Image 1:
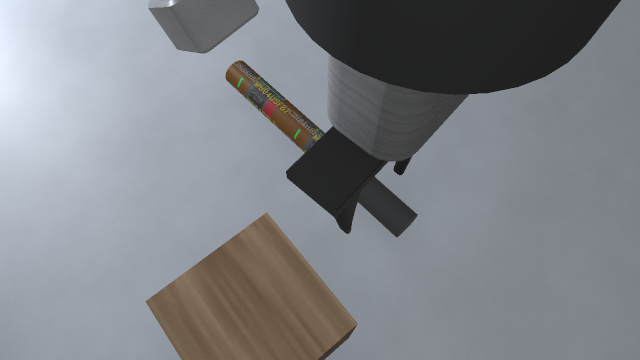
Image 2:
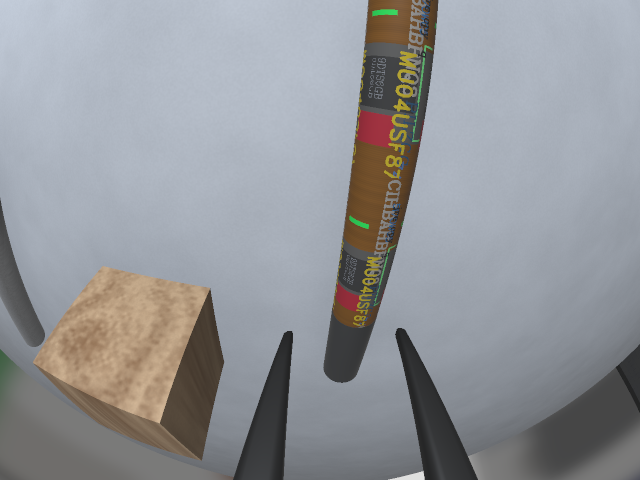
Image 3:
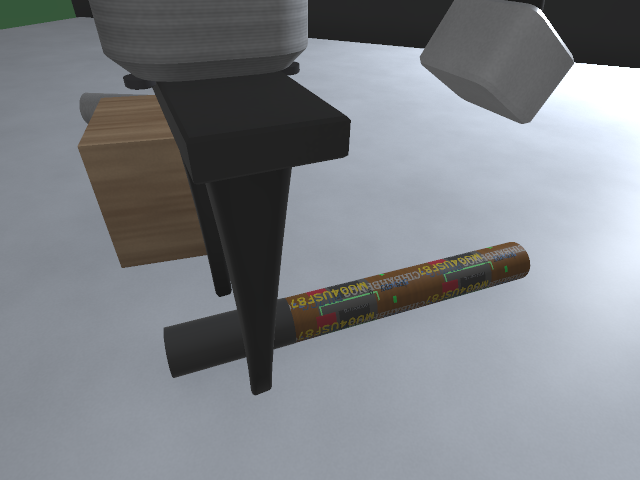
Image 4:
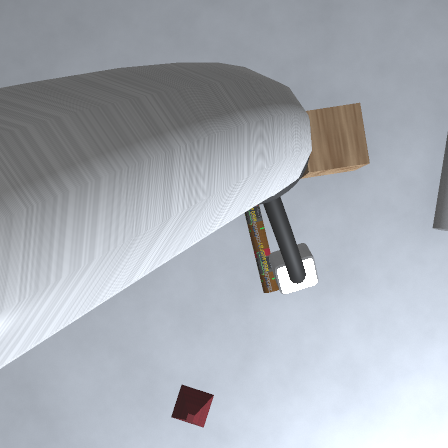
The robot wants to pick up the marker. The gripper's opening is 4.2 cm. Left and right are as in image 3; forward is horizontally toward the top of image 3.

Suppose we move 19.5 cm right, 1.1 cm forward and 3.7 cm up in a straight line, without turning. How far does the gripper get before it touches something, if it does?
All the way
